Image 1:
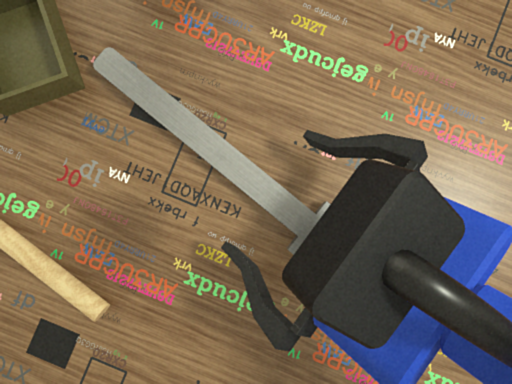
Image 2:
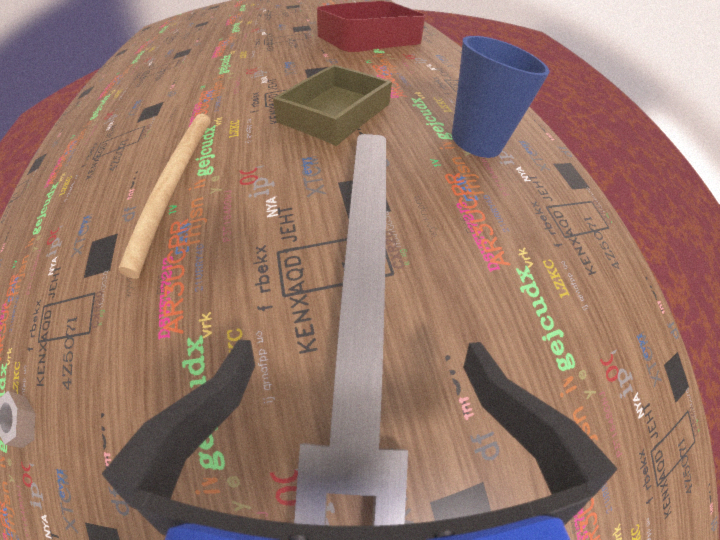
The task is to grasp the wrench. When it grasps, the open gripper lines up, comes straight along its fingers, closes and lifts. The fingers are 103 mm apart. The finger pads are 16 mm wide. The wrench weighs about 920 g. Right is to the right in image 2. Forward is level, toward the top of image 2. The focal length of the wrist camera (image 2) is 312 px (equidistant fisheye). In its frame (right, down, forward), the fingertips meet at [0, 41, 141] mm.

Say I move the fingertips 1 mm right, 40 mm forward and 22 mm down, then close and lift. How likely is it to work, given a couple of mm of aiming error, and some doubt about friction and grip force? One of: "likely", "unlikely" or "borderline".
likely

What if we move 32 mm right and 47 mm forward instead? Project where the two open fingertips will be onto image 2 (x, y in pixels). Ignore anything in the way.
[324, 268] and [505, 272]

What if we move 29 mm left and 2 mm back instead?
[199, 353] and [409, 362]

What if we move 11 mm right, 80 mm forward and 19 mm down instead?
[296, 238] and [454, 242]

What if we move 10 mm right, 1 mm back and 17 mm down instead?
[280, 364] and [472, 363]

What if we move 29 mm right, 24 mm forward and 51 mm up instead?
[301, 254] and [558, 261]

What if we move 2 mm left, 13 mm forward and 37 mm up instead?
[226, 296] and [487, 300]

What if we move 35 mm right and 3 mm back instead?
[325, 363] and [526, 356]

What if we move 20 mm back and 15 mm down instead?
[258, 399] and [459, 400]
